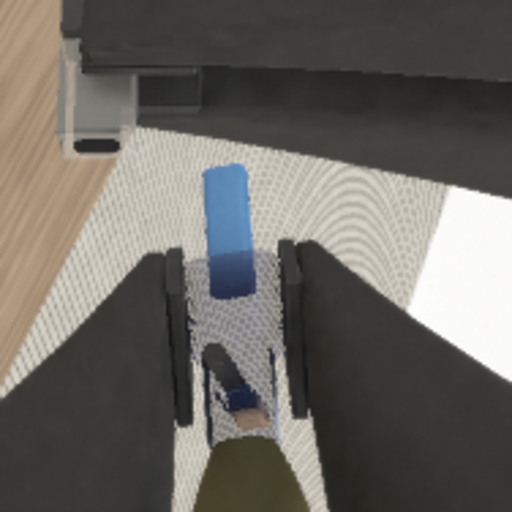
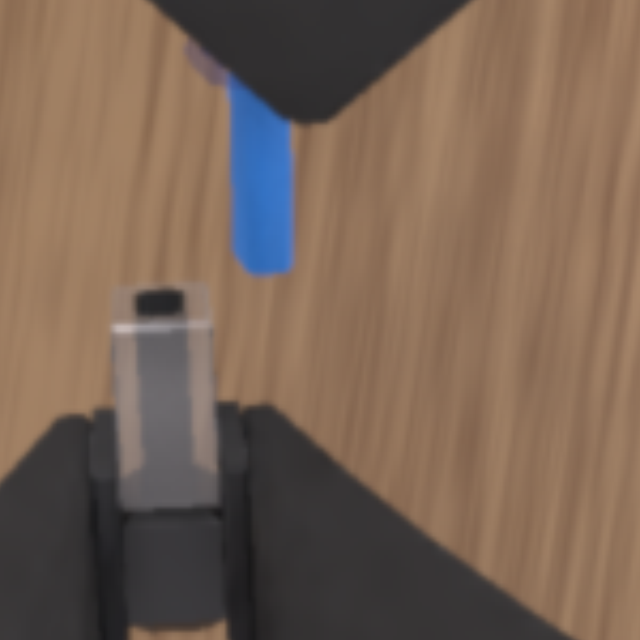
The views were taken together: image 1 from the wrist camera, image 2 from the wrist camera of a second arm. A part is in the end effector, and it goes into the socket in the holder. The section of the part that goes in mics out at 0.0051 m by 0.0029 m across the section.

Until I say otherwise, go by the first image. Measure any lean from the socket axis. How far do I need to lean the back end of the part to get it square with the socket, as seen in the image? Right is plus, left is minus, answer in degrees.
-3°
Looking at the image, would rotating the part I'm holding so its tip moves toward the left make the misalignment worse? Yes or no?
Yes
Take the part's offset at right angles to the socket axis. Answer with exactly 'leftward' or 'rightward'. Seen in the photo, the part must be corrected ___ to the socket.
leftward
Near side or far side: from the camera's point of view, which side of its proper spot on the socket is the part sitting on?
Near side
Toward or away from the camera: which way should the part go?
Away from the camera
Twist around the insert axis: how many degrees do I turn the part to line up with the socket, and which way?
12°, clockwise
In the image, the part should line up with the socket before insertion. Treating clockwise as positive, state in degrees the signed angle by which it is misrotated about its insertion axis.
-12°
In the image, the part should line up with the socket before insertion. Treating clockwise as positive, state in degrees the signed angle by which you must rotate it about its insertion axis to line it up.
+12°
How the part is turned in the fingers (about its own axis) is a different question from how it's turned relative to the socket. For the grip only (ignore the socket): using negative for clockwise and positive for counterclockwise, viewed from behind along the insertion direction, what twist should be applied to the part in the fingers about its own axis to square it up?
-12°
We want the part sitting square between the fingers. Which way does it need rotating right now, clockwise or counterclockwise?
It needs rotating clockwise, by 12°.
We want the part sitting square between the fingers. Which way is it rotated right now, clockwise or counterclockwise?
Right now it's rotated counterclockwise, by 12°.
